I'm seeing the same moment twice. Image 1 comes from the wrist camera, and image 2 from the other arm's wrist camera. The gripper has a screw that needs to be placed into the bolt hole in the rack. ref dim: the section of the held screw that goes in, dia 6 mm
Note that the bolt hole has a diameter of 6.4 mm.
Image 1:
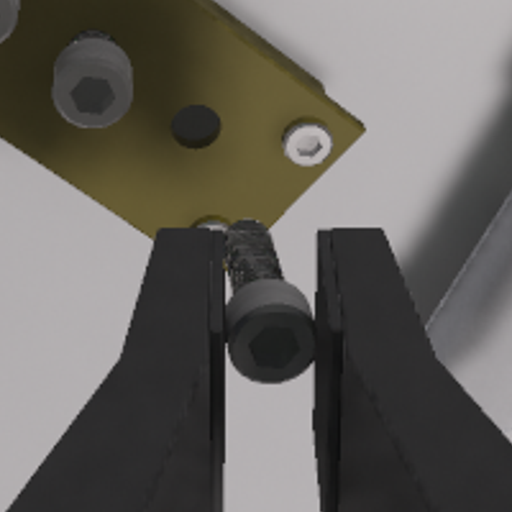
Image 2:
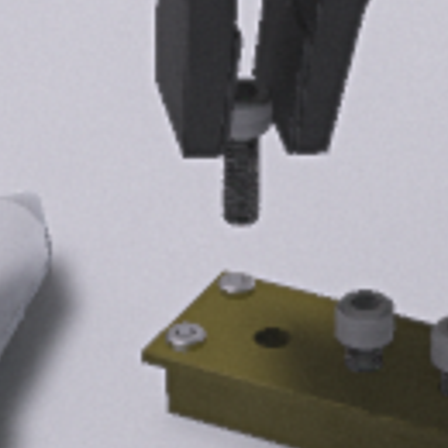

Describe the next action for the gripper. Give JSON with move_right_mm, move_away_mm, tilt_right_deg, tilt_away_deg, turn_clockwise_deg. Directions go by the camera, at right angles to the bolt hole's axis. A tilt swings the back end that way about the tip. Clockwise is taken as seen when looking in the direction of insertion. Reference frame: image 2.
{"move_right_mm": 5.1, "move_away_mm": -2.1, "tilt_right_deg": 0, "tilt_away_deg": 7, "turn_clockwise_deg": 0}
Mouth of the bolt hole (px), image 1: [195, 127]
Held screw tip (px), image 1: [246, 241]
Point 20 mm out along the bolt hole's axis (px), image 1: [206, 210]
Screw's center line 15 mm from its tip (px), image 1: [263, 304]
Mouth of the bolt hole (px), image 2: [272, 337]
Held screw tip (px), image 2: [241, 216]
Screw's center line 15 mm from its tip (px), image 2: [241, 138]
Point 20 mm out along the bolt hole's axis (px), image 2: [272, 232]
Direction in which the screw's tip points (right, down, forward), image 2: [-0.07, 0.78, 0.62]
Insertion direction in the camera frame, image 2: [-0.05, 0.85, 0.52]
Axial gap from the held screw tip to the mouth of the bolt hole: 21.7 mm
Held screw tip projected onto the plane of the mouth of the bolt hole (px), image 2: [241, 331]
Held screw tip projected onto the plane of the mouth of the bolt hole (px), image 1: [230, 148]
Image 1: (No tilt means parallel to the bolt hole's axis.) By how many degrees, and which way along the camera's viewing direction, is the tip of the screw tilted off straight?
6° away from the camera
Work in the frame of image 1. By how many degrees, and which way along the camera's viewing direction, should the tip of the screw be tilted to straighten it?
6° toward the camera
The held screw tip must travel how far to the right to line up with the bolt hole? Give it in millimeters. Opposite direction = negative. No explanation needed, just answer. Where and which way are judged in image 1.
-4.0
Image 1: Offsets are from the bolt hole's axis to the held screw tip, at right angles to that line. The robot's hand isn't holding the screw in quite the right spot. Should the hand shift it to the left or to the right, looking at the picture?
It should shift it to the left.
